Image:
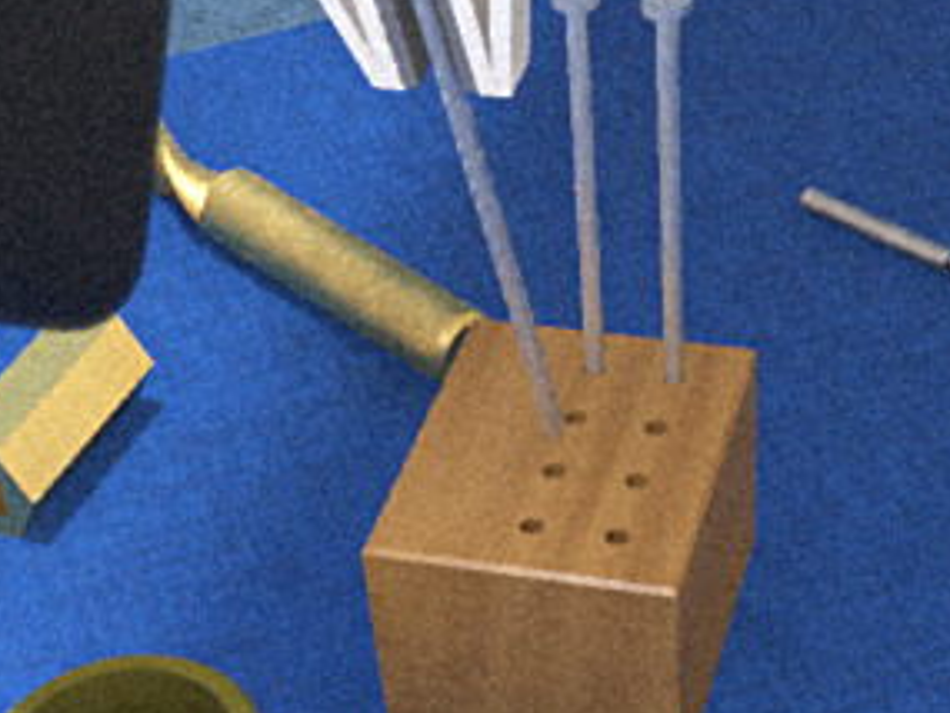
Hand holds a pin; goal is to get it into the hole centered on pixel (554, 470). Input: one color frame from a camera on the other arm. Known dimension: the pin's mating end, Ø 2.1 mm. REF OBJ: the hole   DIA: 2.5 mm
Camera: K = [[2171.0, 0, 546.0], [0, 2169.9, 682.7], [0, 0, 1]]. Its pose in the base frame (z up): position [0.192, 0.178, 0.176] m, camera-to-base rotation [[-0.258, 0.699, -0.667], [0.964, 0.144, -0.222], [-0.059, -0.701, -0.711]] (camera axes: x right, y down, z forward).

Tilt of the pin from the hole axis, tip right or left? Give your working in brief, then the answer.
Tip at (560, 444)
50 mm back along its center line: (446, 68)
If it were straight, that would be at (530, 10)
The difference has a component of 87.4 px left
At about 11.24 px/mm, that's 87.4 / 11.24 = 7.8 mm
Its tail end leans asin(7.8 / 50) = 9° that way, so its tip points right
=> Right

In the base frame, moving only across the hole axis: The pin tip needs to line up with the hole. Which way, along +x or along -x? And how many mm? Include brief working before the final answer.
Move right ≈ -0.9 mm, along [-0.30, 0.95, 0.00]
Move farther from the camera ≈ -3.1 mm, along [-0.95, -0.30, 0.00]
x: -0.9 × -0.3 + -3.1 × -0.95 = 3.2 mm
=> 3.2 mm +x

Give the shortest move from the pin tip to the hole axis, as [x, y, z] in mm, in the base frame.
[3.2, 0.1, 0.0]

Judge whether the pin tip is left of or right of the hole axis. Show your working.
Tip at (560, 444), hole at (554, 470)
Gap along the axis ≈ 1.0 mm
Pushed straight in, it lands at (561, 451)
Its miss has a component of 8.3 px right
Scale that way ≈ 9.43 px/mm
Offset = 8.3 / 9.43 = 0.9 mm
=> Right

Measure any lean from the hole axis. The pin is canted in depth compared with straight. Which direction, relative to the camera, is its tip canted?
Away from the camera

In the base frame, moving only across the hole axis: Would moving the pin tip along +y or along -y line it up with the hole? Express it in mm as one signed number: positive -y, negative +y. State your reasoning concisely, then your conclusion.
Move right ≈ -0.9 mm, along [-0.30, 0.95, 0.00]
Move farther from the camera ≈ -3.1 mm, along [-0.95, -0.30, 0.00]
y: -0.9 × 0.95 + -3.1 × -0.3 = 0.1 mm
=> -0.1

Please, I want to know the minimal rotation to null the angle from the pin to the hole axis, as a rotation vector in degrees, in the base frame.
[-6, -11, 0]

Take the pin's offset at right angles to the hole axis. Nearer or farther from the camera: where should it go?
nearer

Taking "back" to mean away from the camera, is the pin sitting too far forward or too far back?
too far back

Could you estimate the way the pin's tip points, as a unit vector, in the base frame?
[-0.18, 0.11, -0.98]
